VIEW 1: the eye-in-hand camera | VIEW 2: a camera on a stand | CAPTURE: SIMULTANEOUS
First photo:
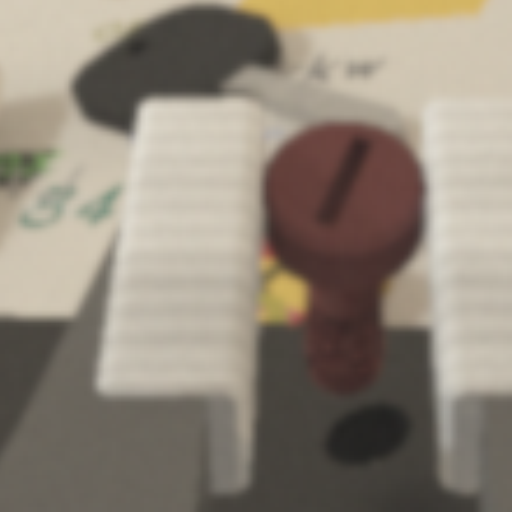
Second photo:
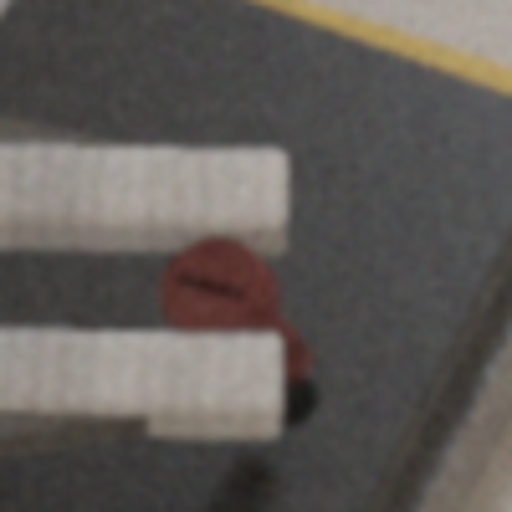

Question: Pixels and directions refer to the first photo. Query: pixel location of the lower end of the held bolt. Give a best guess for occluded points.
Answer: (344, 363)
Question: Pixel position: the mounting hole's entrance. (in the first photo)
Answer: (367, 434)
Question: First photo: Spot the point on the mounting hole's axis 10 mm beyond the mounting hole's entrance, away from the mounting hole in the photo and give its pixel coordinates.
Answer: (330, 337)
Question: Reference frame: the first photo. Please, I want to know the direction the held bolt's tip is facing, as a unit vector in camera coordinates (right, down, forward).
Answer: [-0.01, 0.63, 0.78]
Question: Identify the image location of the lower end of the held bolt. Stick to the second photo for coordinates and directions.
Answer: (286, 361)
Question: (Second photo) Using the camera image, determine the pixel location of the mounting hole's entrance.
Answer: (285, 399)
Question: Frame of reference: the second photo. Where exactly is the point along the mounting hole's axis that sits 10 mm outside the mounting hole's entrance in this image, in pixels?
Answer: (288, 344)
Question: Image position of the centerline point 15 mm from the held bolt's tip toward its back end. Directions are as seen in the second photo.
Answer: (239, 314)
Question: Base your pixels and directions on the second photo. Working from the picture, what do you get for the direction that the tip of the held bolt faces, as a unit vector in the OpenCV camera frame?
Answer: [0.30, 0.38, 0.88]
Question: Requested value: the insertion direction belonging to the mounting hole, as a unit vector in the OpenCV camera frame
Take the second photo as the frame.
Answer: [-0.06, 0.64, 0.77]
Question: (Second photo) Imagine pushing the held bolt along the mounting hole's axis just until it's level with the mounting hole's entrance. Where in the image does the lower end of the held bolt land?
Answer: (284, 401)
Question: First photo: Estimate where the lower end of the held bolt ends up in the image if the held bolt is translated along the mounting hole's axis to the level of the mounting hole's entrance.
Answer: (371, 434)
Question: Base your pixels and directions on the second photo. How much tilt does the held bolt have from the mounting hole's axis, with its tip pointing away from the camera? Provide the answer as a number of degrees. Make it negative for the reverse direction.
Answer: 17.5
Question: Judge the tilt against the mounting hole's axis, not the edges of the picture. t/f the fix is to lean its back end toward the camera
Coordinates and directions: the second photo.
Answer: false
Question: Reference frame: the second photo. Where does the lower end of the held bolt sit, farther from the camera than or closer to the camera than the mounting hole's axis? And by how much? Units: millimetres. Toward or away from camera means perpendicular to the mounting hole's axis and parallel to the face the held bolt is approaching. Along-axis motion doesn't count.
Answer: 0.3 mm closer
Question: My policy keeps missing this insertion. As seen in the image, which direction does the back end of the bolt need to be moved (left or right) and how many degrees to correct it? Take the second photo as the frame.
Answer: Right, 20.2 degrees
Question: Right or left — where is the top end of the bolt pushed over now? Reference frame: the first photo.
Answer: It is pushed over to the right.
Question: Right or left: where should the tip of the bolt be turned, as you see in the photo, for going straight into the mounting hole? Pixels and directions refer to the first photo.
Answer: right
